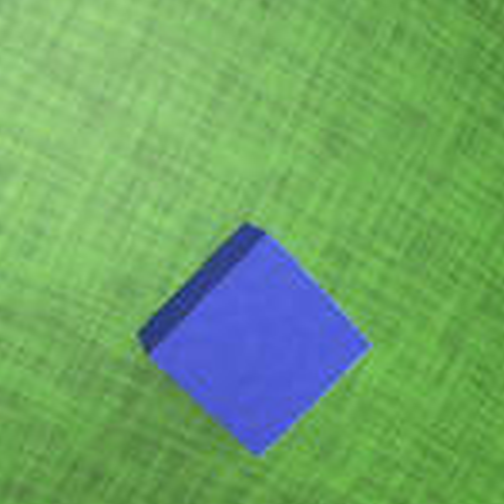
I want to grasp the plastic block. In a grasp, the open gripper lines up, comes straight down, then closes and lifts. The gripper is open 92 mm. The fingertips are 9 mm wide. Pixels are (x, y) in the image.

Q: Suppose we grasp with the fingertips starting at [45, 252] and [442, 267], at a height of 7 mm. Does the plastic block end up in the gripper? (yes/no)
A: no
